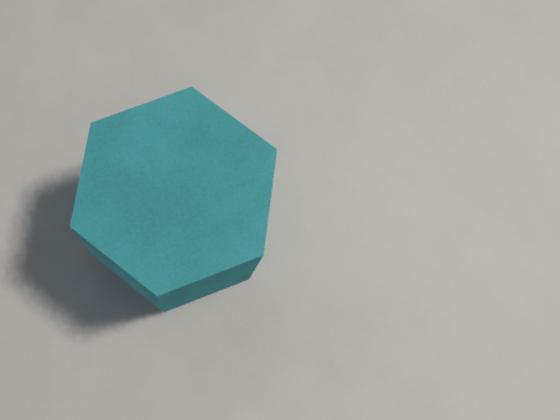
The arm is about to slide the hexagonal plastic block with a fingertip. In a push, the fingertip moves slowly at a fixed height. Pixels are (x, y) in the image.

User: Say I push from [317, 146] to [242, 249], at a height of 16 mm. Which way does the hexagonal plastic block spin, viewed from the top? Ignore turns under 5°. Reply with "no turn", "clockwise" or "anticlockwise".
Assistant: clockwise
